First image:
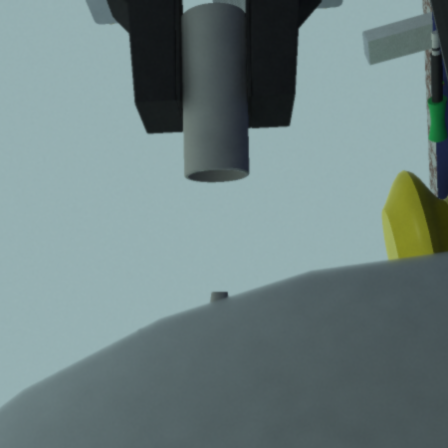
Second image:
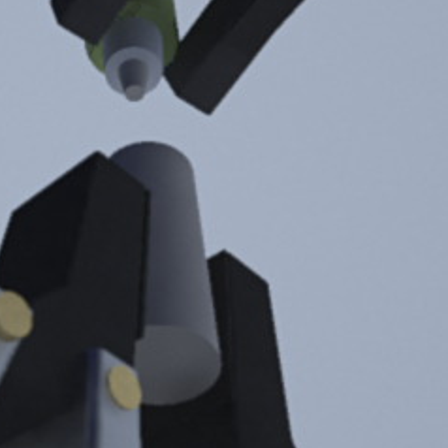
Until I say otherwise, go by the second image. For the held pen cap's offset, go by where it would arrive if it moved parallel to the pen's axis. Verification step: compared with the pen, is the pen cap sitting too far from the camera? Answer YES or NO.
NO
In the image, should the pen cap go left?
Yes
